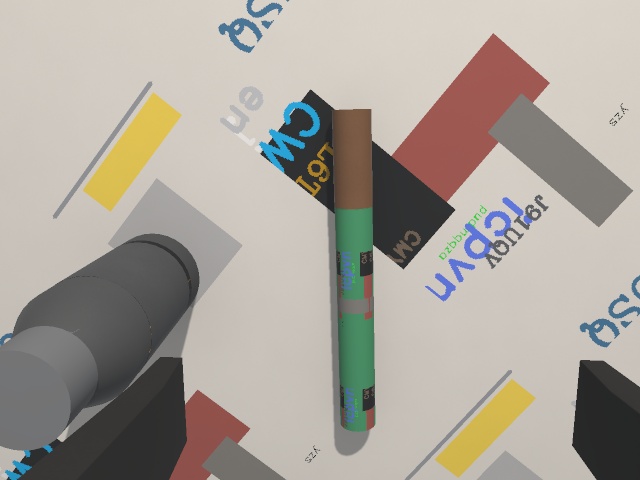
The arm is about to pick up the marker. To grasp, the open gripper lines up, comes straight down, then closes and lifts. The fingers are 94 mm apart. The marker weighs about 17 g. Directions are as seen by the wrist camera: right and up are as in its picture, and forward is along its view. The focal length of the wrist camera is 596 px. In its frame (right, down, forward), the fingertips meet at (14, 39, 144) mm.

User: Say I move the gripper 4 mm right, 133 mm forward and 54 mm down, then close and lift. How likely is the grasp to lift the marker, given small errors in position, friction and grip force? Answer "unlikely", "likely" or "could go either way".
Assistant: could go either way

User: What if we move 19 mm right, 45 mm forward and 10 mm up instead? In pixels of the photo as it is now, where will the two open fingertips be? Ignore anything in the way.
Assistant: (276, 329) and (574, 330)
